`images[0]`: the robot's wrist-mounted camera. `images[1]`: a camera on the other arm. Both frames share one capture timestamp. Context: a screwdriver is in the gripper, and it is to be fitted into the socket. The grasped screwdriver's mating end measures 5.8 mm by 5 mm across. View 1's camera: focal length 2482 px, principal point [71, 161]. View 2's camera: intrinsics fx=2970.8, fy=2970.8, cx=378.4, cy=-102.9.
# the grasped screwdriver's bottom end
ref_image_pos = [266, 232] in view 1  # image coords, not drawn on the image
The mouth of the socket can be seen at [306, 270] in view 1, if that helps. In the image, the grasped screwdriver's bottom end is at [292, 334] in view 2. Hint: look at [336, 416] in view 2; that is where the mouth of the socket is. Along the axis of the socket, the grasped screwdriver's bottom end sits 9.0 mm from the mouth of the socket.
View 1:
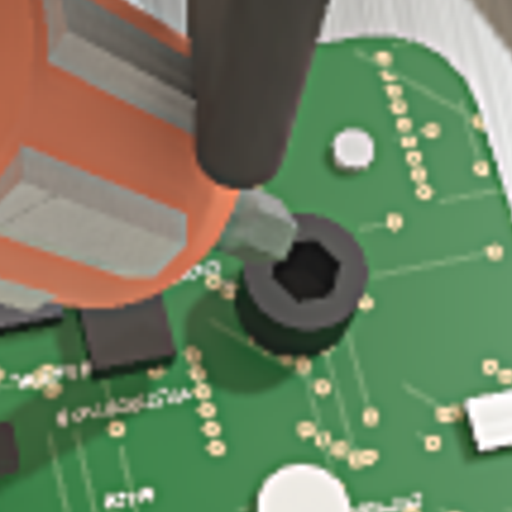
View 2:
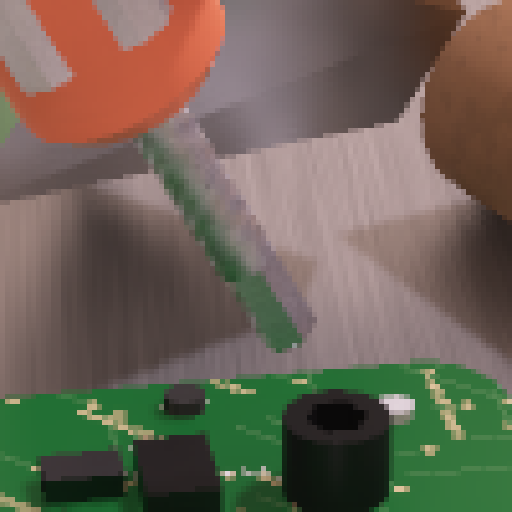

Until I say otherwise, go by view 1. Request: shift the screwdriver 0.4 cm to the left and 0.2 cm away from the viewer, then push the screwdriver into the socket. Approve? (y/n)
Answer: No. That move goes the wrong way. Tilt the screwdriver's back end 20 degrees to the right and 21 degrees away from the viewer, pivoting on its tip. Roll it 11 degrees anticlockwise, as seen from its back end. Move the screwdriver 0.4 cm to the right and 0.2 cm away from the viewer. Then guide it straight in.
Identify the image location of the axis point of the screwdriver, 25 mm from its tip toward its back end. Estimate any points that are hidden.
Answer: [155, 183]
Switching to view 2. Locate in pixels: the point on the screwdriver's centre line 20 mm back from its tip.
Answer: [198, 184]
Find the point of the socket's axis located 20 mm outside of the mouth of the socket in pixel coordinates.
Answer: [338, 231]
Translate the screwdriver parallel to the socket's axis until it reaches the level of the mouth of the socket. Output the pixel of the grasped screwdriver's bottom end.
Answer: [291, 416]
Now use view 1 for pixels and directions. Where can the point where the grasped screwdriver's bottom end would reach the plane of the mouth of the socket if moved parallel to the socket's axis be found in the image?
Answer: [254, 271]
